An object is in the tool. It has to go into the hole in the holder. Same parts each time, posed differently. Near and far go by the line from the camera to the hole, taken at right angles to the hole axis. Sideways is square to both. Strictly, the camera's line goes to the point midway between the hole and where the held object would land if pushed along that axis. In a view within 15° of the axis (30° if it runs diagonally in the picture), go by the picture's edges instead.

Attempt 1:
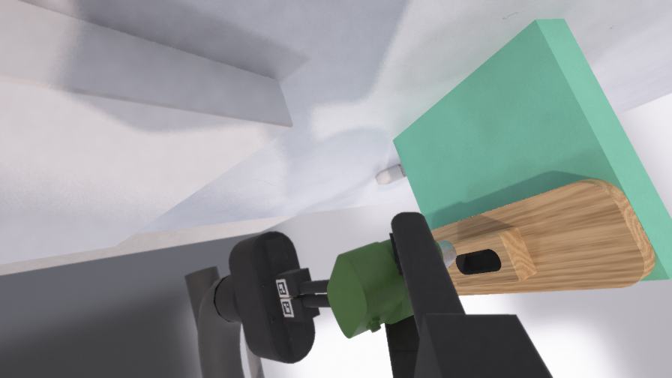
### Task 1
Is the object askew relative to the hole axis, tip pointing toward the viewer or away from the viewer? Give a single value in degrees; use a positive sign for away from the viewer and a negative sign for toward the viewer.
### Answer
-4
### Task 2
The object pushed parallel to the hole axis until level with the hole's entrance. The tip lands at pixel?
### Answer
(470, 248)
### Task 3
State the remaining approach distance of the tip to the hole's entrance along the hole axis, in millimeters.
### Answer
17.1 mm

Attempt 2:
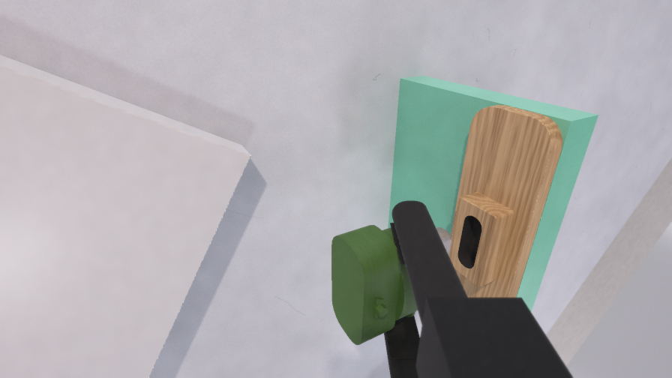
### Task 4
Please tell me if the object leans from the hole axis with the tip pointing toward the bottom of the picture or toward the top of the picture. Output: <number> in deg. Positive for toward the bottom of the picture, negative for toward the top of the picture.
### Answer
0
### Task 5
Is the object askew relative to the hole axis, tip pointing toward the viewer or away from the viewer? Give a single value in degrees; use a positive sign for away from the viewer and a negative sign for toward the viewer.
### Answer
0
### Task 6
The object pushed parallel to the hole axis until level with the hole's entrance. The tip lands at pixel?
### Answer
(469, 242)
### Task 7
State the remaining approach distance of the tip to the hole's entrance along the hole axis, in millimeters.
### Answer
16.4 mm

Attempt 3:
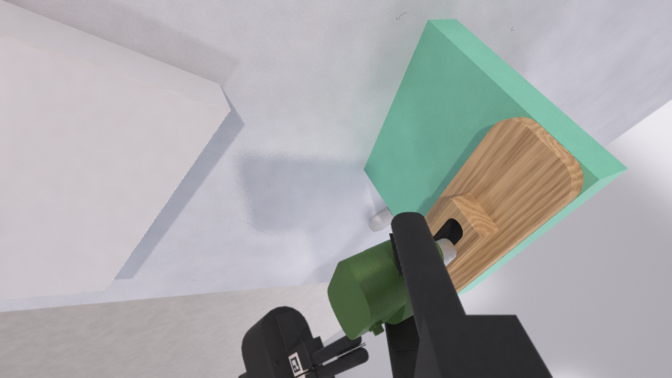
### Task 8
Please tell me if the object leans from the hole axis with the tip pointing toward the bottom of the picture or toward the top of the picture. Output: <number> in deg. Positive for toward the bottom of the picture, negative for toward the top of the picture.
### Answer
-3
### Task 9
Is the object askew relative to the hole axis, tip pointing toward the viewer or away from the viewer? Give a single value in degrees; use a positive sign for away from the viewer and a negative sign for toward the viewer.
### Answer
-4
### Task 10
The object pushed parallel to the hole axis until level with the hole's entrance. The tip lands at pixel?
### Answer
(453, 251)
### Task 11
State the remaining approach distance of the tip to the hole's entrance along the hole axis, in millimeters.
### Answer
7.3 mm

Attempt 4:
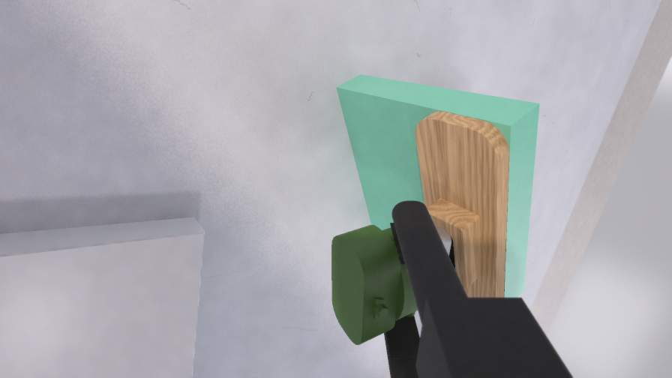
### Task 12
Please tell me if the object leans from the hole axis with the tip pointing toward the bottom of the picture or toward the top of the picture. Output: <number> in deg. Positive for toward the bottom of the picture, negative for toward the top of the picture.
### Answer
15
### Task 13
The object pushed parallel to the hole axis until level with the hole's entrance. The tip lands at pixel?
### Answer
(447, 247)
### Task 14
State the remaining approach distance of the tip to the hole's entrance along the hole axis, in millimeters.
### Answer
4.4 mm

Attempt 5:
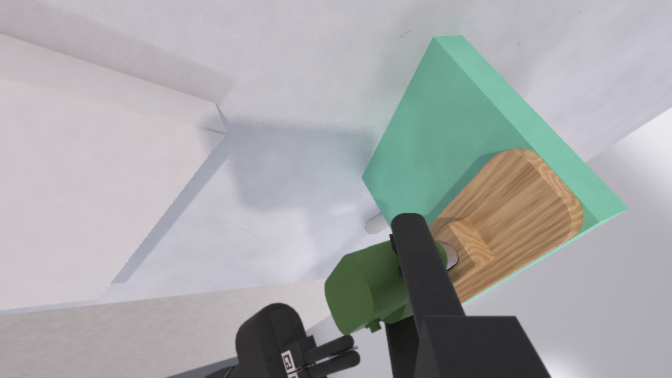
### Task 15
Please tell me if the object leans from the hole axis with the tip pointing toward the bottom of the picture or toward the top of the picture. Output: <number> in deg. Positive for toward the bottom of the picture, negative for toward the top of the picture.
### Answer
1
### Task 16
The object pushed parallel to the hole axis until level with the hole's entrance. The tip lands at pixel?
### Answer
(445, 259)
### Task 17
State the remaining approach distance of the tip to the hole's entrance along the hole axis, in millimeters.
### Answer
2.8 mm

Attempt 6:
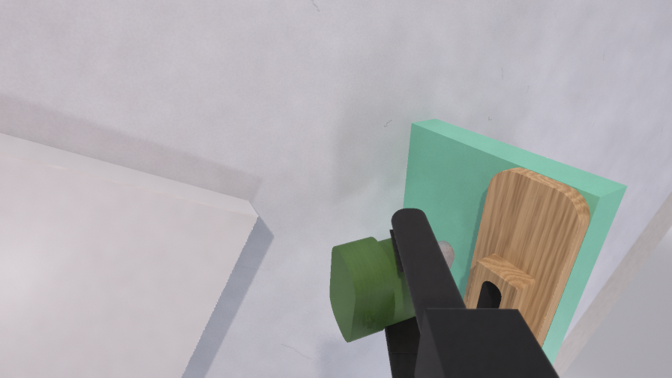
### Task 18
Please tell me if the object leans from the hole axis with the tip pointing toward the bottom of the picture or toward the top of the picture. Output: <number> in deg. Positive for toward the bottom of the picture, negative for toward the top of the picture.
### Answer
5
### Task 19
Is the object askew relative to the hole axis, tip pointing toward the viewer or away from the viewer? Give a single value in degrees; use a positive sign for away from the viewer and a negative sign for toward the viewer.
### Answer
-6
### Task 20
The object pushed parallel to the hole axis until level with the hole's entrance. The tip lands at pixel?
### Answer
(464, 255)
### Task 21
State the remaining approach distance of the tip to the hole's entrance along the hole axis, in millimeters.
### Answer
12.6 mm

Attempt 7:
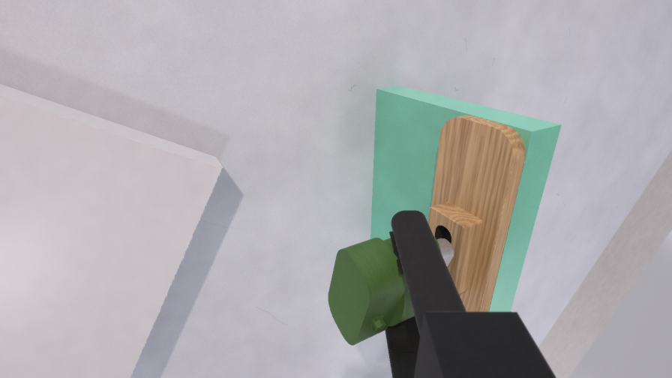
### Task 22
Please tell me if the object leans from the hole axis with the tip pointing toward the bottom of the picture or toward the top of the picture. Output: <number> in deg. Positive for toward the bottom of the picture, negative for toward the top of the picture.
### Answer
0
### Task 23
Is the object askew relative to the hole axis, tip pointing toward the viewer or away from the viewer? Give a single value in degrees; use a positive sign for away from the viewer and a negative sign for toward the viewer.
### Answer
0
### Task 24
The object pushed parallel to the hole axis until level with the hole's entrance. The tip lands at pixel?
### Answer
(448, 257)
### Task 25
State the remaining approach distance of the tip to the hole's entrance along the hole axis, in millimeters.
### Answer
4.7 mm

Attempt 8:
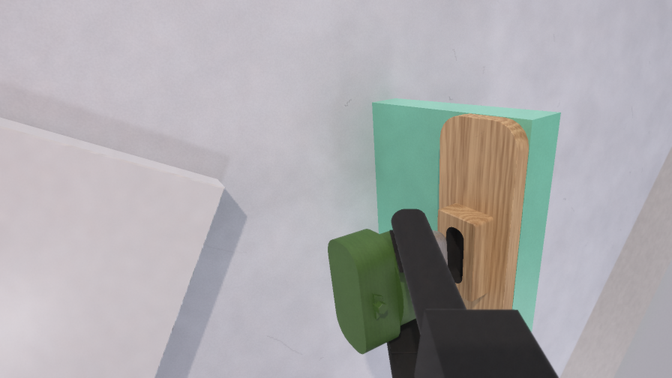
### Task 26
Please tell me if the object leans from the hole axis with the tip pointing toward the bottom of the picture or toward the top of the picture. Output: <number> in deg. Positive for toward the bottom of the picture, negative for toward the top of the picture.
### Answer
2
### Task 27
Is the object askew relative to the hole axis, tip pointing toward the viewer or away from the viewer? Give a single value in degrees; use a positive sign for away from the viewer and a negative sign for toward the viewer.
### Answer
0
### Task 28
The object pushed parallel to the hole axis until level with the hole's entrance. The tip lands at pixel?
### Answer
(450, 253)
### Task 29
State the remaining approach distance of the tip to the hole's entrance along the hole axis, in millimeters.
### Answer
5.9 mm
